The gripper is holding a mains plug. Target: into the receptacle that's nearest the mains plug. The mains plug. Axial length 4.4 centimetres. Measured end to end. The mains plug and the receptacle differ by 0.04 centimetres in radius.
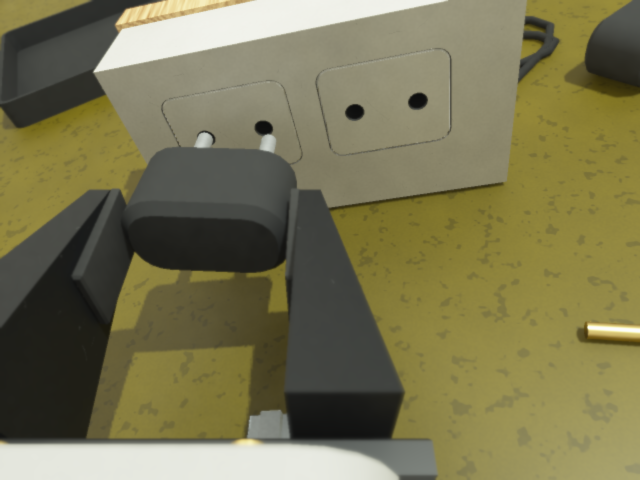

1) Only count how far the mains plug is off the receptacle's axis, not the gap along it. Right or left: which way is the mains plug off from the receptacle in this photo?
It's off to the right.
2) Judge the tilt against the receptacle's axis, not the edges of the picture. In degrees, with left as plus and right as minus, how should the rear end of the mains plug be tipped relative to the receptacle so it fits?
-3°
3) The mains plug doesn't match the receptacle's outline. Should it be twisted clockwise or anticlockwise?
anticlockwise
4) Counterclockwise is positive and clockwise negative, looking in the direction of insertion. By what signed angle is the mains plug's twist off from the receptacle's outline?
-11°
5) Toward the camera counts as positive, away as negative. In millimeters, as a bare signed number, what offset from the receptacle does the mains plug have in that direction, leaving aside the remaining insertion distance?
4.3
